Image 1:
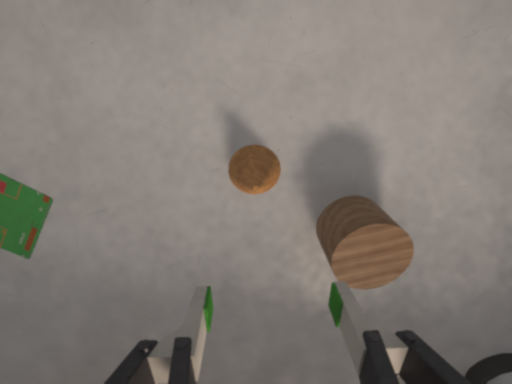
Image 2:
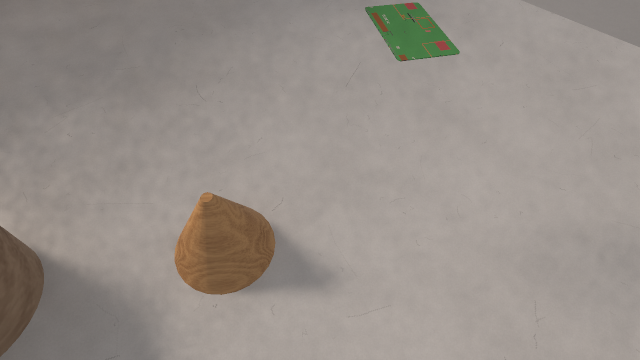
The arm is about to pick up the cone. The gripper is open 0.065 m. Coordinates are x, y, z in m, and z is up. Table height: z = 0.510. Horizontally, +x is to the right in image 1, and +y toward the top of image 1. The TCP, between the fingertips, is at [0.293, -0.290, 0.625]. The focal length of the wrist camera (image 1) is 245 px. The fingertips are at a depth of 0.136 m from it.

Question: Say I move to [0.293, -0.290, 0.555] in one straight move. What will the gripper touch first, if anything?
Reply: Nothing

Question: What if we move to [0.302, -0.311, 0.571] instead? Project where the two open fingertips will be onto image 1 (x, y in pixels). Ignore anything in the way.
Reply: [234, 260] and [315, 258]
